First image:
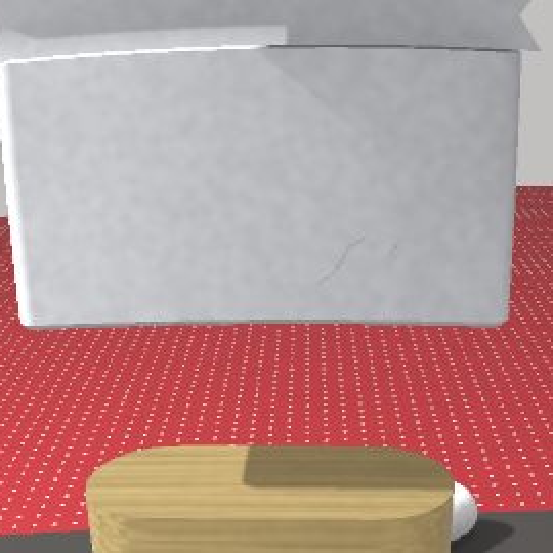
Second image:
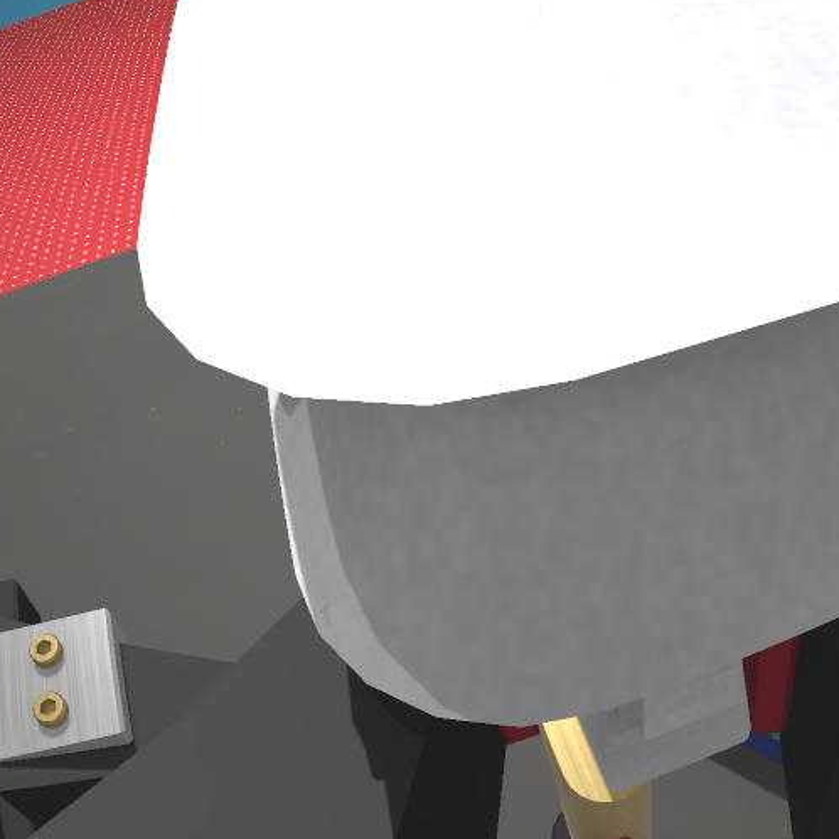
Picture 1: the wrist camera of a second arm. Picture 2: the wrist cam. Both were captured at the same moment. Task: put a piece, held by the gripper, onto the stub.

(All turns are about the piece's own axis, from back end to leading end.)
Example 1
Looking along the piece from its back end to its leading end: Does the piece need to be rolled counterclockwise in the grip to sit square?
No
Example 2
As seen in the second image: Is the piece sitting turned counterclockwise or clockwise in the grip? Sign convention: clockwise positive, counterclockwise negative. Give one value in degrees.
-22.0
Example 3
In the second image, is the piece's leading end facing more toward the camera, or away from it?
Away
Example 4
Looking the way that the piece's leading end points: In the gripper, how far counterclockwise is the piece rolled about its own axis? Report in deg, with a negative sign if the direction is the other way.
22.0
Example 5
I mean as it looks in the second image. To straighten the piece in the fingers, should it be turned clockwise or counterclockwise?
Clockwise
